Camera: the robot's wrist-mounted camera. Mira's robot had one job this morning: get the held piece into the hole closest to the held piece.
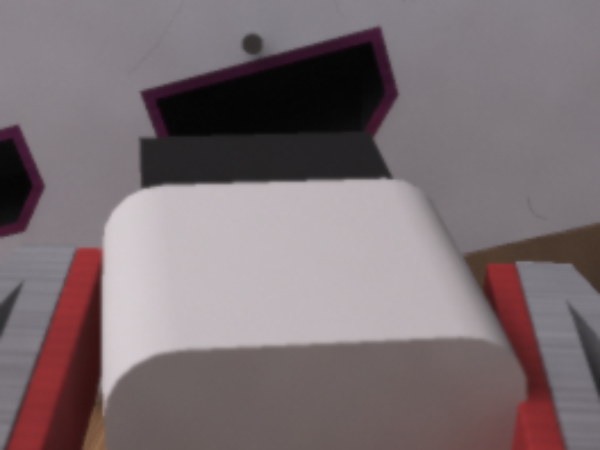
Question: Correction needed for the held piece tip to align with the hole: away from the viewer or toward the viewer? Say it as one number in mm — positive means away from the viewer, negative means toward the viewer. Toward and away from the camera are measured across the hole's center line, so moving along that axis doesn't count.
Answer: -3.3
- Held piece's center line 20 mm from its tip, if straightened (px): (236, 281)
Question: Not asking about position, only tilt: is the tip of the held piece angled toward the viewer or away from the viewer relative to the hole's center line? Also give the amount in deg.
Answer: 2 degrees away
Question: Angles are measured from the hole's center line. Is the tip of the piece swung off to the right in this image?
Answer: No.
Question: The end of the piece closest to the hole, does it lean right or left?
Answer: It leans left.
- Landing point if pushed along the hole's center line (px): (260, 142)
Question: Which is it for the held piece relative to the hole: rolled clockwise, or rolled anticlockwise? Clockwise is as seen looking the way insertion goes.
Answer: Clockwise
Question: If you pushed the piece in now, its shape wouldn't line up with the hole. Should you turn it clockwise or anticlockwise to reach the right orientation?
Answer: Turn it anticlockwise.
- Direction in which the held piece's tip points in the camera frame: [-0.12, -0.48, 0.87]
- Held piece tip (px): (254, 175)
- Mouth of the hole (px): (274, 112)
